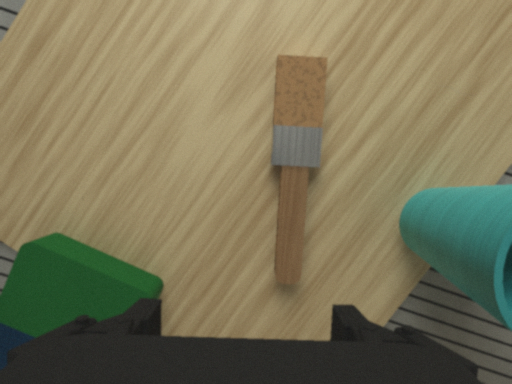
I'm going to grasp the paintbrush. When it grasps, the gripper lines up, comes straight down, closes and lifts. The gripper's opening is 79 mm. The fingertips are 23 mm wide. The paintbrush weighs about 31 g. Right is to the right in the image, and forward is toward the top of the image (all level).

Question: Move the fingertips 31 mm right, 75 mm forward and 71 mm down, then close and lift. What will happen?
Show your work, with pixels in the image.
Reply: Open fingertips: (235, 161) and (351, 165)
Their height above the table: 9 mm
Way in: clear.
The fingers overlap it by 4 mm from their tips.
Width at the pads: 31 mm
Once gripped, the pads press on it head-on.
Weight: about 31 g
Center of mass: (294, 161), 0 mm horizontally from the middle of where it's gripped
The pads can hold that.
Answer: It's held firmly, and lifts cleanly.
